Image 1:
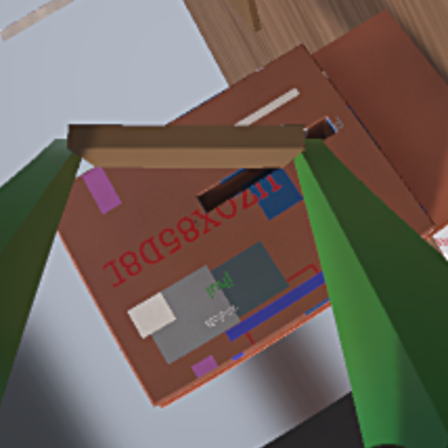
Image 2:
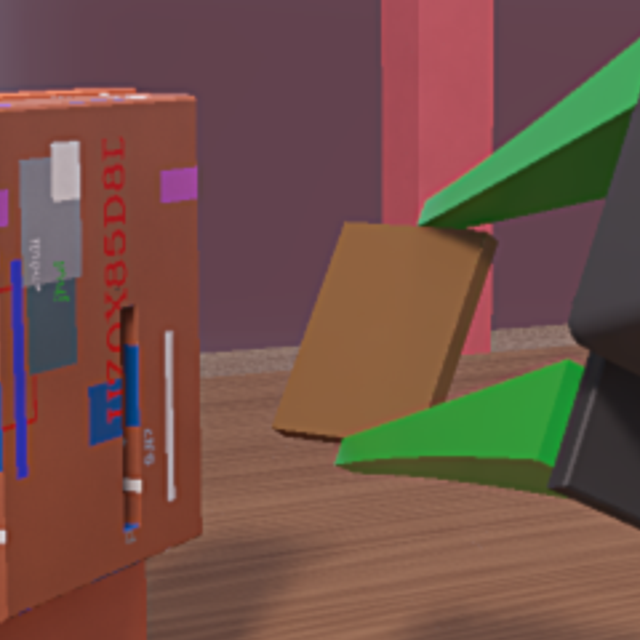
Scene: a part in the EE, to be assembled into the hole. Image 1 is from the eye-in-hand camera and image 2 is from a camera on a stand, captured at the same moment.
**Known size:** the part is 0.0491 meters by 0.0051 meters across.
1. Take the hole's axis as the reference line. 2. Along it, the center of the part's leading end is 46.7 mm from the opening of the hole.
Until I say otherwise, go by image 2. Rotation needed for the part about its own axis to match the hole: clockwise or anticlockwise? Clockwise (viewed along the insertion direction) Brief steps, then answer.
Across its leading end, its midline runs from [277, 432] to [350, 227]
Matched to the hole, that would run from [317, 439] to [312, 215]
So it's rolled about 31° clockwise
Final answer: Anticlockwise
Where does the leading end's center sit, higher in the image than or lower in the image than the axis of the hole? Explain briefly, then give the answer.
Leading end at [314, 328], hole at [130, 418]
Gap along the axis ≈ 46.7 mm
Pushed straight in, it lands at [128, 314]
Its miss has a component of 103.5 px toward the top of the picture
Scale that way ≈ 4.45 px/mm
Offset = 103.5 / 4.45 = 23.3 mm
Final answer: Higher
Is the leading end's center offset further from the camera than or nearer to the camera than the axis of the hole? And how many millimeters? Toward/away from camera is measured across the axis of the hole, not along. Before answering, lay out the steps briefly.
Image 2: leading end at [314, 328], hole at [130, 418]
Image 1: leading end at [189, 158], hole at [267, 164]
Let g be the gap along the axis, d the offset away from image 2's camera, and s the offset downward in image 2
s ≈ -23.3 mm
In image 2 it looks 36.6 mm out along the axis: 0.85 g + 0.53 d + 0.02 s = 36.6
In image 1 it looks 2.2 mm out along the axis: 0.3 g + 0.9 d + 0.32 s = 2.2
Solving: g = 46.6 mm, d = -4.8 mm
Final answer: 4.8 mm nearer
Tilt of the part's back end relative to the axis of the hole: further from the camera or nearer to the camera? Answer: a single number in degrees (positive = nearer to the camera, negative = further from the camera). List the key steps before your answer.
Leading end at [314, 328]
30 mm back along its center line: [424, 338]
If it were straight, that would be at [441, 337]
The difference has a component of 13.1 px nearer to the camera
At about 1.97 px/mm, that's 13.1 / 1.97 = 6.6 mm
Its back end leans asin(6.6 / 30) = 13° that way, so its leading end points further from the camera
Final answer: +13
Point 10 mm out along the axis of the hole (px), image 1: [267, 154]
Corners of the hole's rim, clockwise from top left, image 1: [197, 196], [325, 117], [336, 131], [207, 212]
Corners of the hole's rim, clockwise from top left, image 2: [120, 309], [136, 306], [140, 523], [125, 530]
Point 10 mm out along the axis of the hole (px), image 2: [169, 421]
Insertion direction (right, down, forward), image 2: [-0.95, -0.07, 0.31]
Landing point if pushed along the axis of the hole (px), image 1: [206, 202]
